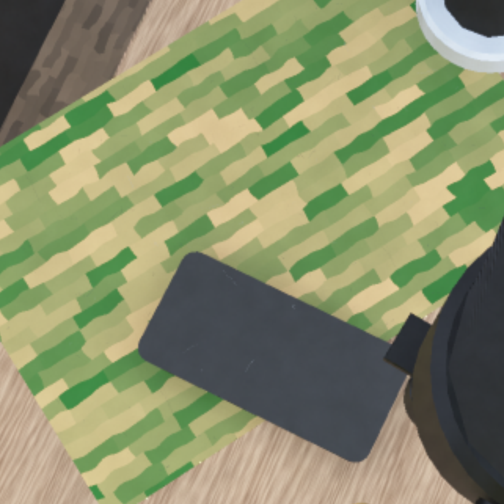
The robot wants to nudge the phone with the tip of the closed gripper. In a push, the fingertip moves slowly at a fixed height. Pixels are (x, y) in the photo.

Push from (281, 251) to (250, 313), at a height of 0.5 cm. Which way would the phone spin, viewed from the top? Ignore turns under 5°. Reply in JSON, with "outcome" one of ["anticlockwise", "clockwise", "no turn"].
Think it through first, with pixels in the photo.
In the photo, it goes mostly down.
The center of mass is at (274, 356).
The push's line passes left of the center of mass.
Pushing down, left of the center of mass, turns it counterclockwise.
Answer: {"outcome": "anticlockwise"}
